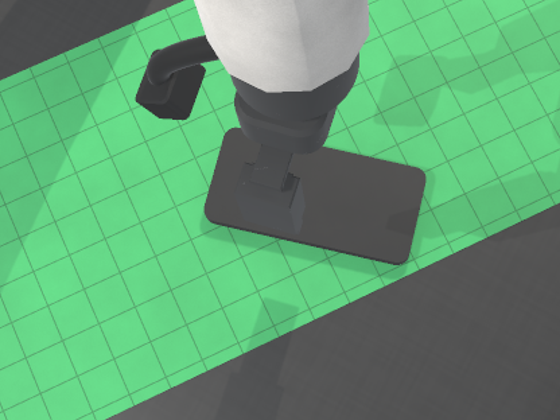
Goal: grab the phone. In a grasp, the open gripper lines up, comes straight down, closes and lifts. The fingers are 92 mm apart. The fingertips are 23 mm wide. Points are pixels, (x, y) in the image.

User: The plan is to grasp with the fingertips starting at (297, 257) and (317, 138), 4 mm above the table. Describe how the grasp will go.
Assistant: It's held firmly, and lifts cleanly.
